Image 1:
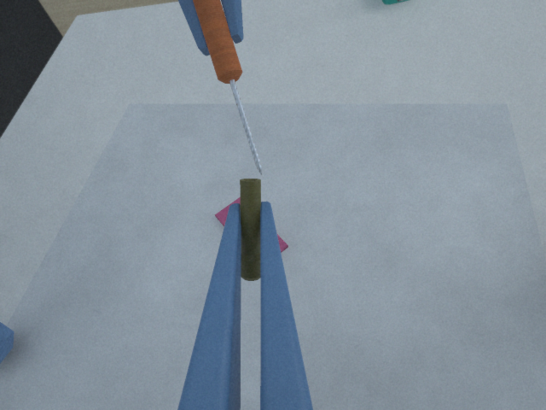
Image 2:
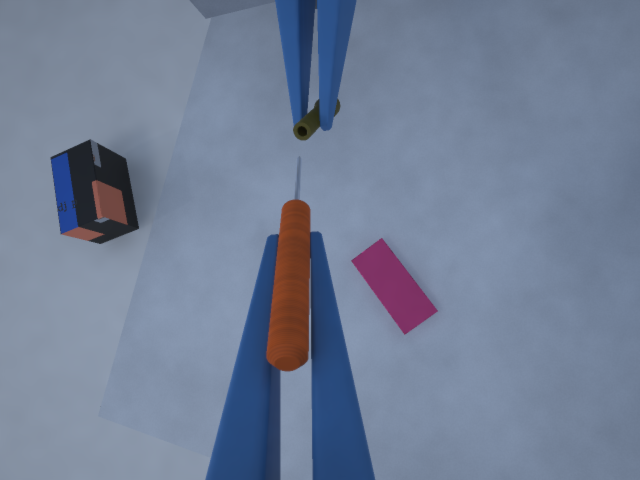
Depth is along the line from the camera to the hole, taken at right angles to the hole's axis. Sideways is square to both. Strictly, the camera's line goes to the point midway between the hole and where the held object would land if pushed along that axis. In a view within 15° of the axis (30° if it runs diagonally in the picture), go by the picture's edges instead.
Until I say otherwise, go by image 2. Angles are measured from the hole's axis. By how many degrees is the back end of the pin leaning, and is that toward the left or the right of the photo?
17°, toward the right.
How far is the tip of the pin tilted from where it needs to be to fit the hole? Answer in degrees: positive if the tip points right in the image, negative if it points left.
-17°
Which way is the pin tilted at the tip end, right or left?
Left
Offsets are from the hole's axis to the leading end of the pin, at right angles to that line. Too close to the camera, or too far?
Too far.
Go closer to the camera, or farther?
Closer.
